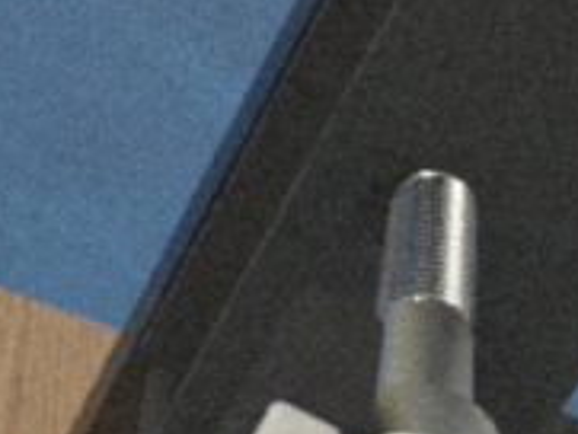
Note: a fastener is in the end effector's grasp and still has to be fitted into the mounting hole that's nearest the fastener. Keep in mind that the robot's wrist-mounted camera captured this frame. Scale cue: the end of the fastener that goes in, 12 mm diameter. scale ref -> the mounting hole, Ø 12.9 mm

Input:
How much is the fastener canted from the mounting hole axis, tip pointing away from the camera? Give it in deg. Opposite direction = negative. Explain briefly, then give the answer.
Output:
If it were straight, the fastener would be seen about 27° from end-on
It's seen about 23° from end-on
Its back end leans 27 - 23 = 4° closer to the camera, so its tip points farther from the camera
=> 4
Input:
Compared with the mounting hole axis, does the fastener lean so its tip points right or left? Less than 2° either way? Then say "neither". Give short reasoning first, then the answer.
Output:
Tip at x=434, y=210
50 mm back along its center line: x=418, y=392
If it were straight, that would be at x=468, y=419
The difference has a component of 45.3 px left
At about 9.23 px/mm, that's 45.3 / 9.23 = 4.9 mm
Its back end leans asin(4.9 / 50) = 6° that way, so its tip points right
=> Right
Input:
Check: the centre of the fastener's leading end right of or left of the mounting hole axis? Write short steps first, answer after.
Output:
Tip at x=434, y=210, mounting hole at x=411, y=225
Gap along the axis ≈ 3.6 mm
Pushed straight in, it lands at x=432, y=198
Its miss has a component of 24.4 px right
Scale that way ≈ 7.31 px/mm
Offset = 24.4 / 7.31 = 3.3 mm
=> Right
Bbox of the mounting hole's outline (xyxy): [364, 183, 457, 265]
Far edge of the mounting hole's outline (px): x=417, y=265
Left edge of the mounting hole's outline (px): x=365, y=231
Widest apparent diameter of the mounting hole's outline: 93 px
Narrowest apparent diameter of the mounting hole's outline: 82 px
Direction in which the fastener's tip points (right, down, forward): [0.09, -0.41, 0.91]
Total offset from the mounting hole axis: 4.9 mm
